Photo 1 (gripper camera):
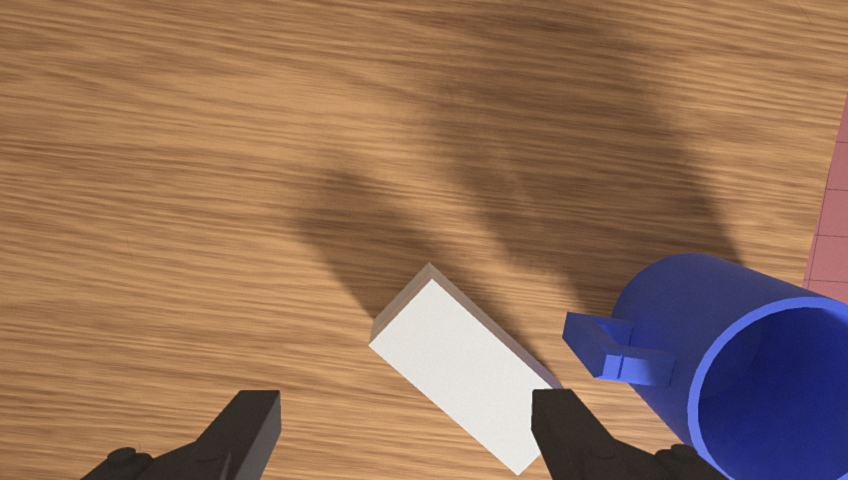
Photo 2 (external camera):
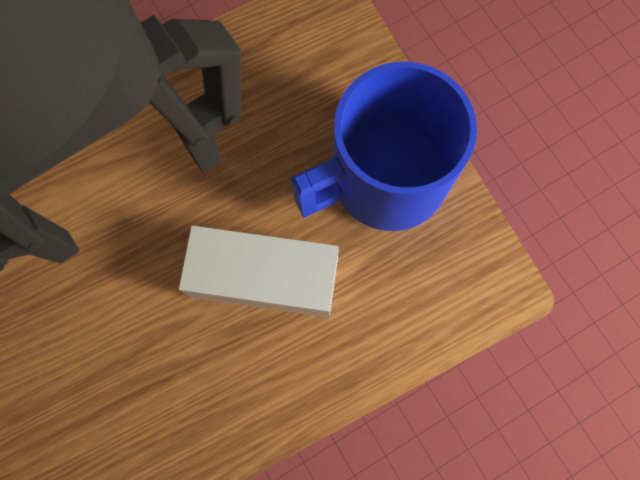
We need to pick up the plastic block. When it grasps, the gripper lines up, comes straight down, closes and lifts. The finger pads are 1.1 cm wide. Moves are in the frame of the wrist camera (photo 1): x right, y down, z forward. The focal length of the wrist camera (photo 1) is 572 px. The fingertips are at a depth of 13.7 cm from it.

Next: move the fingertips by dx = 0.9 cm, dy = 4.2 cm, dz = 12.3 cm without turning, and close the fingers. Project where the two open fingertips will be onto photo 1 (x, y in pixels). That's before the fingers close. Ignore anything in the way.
(368, 422) and (499, 422)

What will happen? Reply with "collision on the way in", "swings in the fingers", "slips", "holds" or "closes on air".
collision on the way in
